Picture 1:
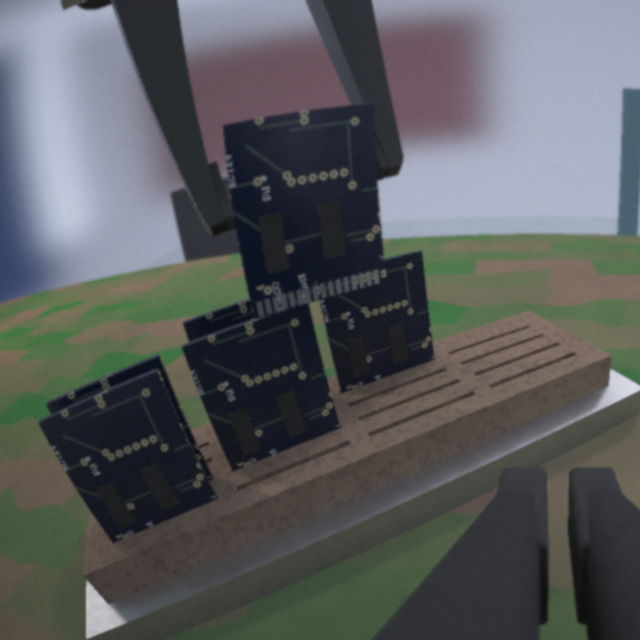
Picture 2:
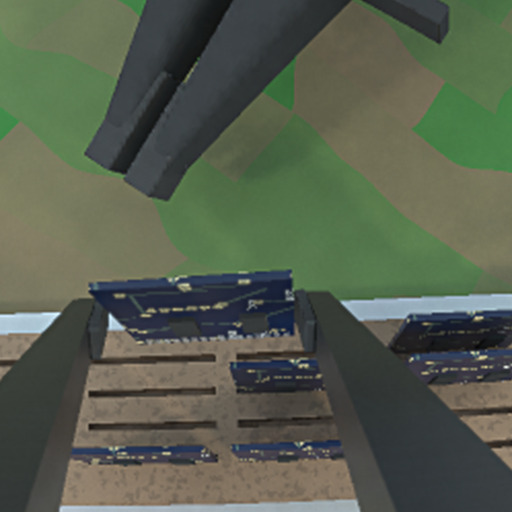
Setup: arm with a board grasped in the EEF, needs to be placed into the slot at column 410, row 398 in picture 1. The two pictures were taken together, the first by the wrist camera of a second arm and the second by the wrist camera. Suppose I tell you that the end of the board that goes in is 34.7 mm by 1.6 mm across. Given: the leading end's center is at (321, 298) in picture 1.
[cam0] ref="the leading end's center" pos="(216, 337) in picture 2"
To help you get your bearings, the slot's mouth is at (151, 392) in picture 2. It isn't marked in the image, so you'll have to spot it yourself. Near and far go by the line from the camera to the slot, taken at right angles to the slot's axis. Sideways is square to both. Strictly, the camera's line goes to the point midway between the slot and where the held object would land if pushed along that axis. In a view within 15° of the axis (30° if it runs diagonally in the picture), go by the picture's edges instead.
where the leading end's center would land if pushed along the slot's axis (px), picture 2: (228, 368)
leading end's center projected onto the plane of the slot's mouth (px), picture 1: (354, 433)
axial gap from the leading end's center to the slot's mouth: 41.1 mm
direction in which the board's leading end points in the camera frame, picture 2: [0.10, 0.27, 0.96]
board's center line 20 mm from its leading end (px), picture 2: (206, 315)
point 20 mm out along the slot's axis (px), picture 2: (139, 381)
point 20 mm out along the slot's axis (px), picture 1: (400, 340)
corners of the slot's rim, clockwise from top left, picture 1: (356, 417), (458, 378), (461, 381), (359, 421)
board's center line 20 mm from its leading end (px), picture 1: (309, 218)
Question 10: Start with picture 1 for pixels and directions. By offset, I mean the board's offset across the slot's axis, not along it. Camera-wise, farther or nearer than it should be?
Nearer
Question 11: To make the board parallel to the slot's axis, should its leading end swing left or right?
right
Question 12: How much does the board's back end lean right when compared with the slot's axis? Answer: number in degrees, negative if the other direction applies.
2
